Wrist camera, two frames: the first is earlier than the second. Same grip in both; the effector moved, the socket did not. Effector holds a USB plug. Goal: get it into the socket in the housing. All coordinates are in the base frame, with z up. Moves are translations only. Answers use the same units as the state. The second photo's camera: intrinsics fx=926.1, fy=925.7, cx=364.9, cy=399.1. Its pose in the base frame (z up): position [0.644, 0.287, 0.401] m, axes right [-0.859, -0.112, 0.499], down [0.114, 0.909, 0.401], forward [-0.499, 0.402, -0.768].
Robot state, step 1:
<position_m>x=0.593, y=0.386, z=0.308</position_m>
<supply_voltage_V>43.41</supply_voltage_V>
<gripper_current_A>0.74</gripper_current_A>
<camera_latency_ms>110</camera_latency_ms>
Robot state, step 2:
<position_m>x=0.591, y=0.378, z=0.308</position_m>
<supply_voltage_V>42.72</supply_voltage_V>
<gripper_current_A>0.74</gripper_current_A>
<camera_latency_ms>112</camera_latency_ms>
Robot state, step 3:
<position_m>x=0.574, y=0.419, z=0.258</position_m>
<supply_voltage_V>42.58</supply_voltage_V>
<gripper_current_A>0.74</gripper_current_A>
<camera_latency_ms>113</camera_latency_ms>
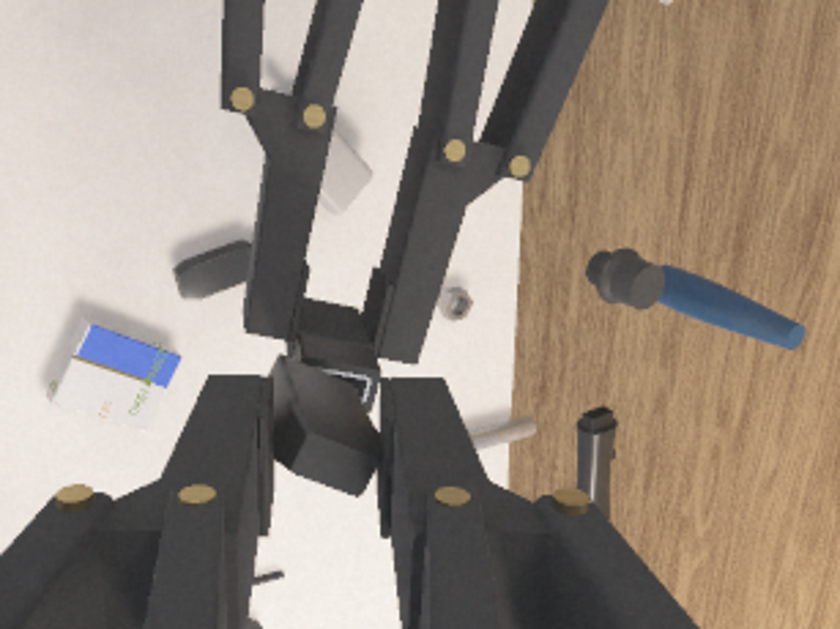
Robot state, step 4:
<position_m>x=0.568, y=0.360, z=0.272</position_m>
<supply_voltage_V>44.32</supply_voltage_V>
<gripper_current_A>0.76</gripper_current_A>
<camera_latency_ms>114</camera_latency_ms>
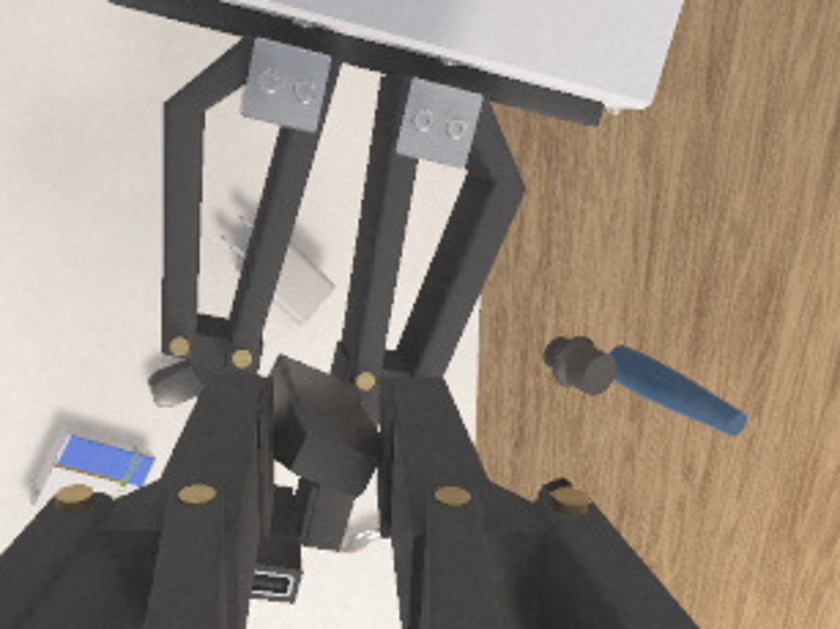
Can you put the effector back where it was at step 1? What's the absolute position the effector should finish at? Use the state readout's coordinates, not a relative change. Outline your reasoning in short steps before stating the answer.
Now at x=0.568, y=0.360, z=0.272
Move by x=0.025, y=0.026, z=0.036
x: 0.568 + 0.025 = 0.593
y: 0.360 + 0.026 = 0.386
z: 0.272 + 0.036 = 0.308
Answer: x=0.593, y=0.386, z=0.308
